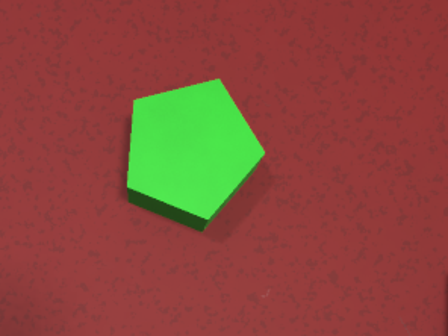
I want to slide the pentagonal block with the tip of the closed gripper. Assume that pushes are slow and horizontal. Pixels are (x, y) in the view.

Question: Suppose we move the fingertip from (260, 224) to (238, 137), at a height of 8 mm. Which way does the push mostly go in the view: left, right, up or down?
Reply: up

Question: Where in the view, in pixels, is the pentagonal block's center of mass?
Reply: (188, 157)

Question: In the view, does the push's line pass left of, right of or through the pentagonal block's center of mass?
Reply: Right of it

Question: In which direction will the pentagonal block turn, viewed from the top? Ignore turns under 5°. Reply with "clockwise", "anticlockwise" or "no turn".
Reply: anticlockwise
